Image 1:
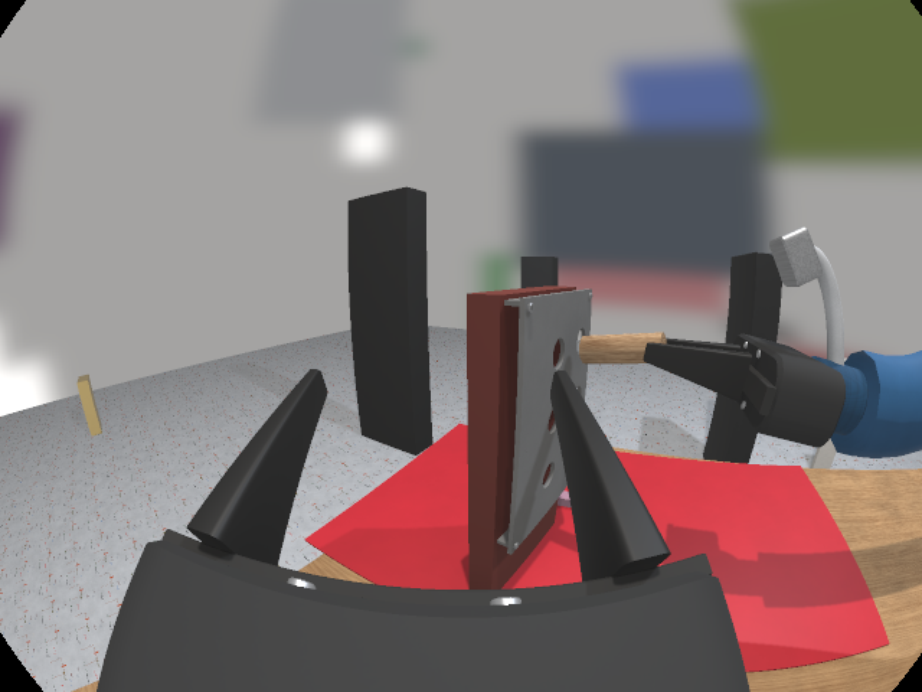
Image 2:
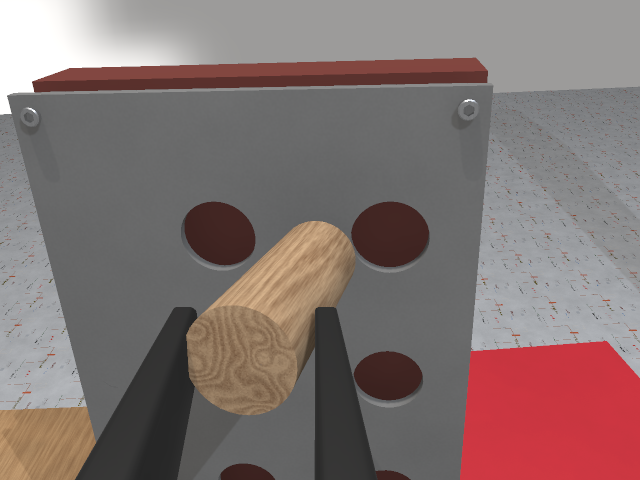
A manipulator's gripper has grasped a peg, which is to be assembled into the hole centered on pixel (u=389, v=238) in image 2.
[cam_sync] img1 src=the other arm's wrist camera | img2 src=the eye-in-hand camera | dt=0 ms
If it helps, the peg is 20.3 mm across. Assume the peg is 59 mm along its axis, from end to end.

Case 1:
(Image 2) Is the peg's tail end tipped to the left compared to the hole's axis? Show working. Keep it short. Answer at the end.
Tip at (317, 258)
50 mm back along its center line: (256, 338)
If it were straight, that would be at (290, 380)
The difference has a component of 36.9 px to the left
At about 5.4 px/mm, that's 36.9 / 5.4 = 6.8 mm
Its tail end leans asin(6.8 / 50) = 8° that way, so its tip points to the right
=> Yes
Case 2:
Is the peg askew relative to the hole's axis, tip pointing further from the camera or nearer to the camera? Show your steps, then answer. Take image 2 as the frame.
Tip at (317, 258)
50 mm back along its center line: (256, 338)
If it were straight, that would be at (290, 380)
The difference has a component of 33.9 px nearer to the camera
At about 4.42 px/mm, that's 33.9 / 4.42 = 7.7 mm
Its tail end leans asin(7.7 / 50) = 9° that way, so its tip points further from the camera
=> Further
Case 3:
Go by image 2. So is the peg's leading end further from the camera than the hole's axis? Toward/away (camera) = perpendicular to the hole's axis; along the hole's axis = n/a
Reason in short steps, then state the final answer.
Image 2: tip at (317, 258), hole at (389, 238)
Image 1: tip at (584, 349), hole at (581, 341)
Let g be the gap along the axis, d the offset away from image 2's camera, and s the offset to the right in image 2
s ≈ -18.6 mm
In image 2 it looks 4.9 mm out along the axis: 0.42 g + 0.9 d + 0.12 s = 4.9
In image 1 it looks 3.5 mm out along the axis: 0.95 g + 0.03 d + 0.29 s = 3.5
Solving: g = 9.2 mm, d = 3.6 mm
=> Yes
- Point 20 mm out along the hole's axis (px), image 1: (605, 344)
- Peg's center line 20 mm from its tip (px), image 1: (610, 349)
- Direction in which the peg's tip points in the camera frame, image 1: [-0.71, 0.04, 0.70]
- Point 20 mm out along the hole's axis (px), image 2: (390, 273)
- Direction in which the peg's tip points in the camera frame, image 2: [0.23, -0.27, 0.94]
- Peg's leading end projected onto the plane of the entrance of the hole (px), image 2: (320, 243)
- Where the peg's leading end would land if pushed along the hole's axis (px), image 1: (573, 348)
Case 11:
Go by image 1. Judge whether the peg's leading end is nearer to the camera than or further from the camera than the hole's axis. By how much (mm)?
18.0 mm nearer
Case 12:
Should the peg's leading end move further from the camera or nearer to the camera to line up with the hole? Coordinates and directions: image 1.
Further
